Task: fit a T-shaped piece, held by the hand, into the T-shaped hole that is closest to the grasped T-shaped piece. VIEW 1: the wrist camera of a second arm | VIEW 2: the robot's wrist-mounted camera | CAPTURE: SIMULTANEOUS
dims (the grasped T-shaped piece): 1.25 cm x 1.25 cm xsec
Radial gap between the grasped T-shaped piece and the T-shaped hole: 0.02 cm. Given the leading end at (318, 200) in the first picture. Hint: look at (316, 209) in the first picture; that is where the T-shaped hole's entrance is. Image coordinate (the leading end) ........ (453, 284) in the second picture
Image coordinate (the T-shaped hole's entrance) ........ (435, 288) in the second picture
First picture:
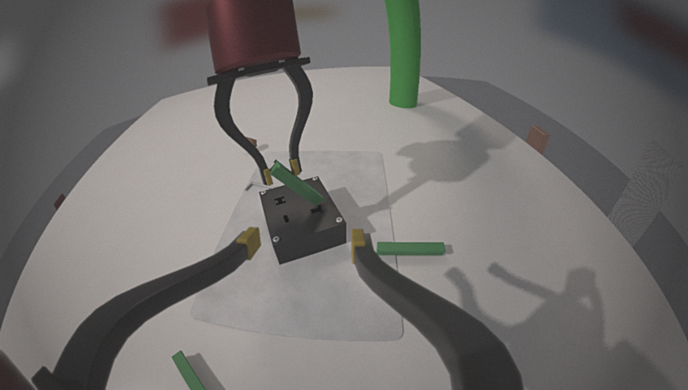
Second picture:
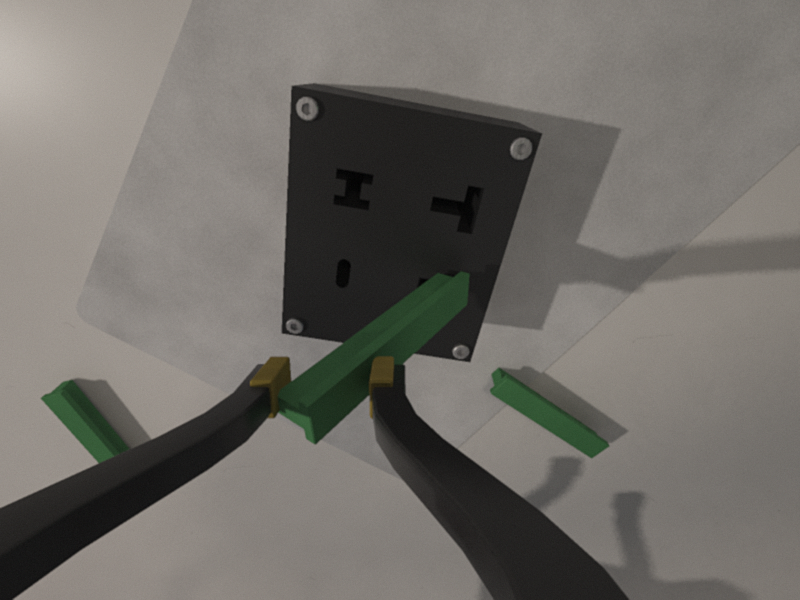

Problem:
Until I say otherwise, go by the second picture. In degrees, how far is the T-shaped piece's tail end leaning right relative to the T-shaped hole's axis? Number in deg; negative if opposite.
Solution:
-34
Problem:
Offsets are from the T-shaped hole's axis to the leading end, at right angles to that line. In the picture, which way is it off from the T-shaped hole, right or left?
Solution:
right
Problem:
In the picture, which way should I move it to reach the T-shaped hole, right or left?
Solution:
left
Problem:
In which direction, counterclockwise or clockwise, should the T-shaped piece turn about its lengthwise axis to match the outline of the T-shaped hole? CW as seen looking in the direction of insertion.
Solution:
clockwise
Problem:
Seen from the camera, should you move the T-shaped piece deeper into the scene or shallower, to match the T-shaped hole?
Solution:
Deeper
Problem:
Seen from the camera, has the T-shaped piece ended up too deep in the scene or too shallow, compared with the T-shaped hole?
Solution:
Too shallow
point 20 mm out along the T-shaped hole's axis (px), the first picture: (315, 195)
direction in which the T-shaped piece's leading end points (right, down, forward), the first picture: [0.46, 0.41, 0.79]
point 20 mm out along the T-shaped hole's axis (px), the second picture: (438, 316)
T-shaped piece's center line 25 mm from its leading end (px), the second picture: (414, 316)
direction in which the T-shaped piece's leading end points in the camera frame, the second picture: [0.58, -0.43, 0.69]
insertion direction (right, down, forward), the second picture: [0.02, -0.48, 0.88]
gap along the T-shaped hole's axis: 6 mm
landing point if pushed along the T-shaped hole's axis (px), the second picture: (451, 276)
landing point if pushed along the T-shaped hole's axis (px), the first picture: (319, 205)
